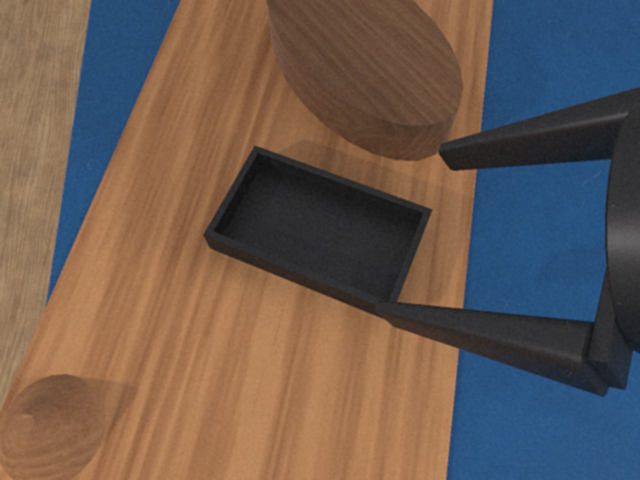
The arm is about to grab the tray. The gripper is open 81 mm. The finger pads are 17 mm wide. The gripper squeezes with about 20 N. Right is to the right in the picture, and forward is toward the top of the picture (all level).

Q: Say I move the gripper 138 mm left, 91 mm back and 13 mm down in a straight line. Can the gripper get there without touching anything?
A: Yes
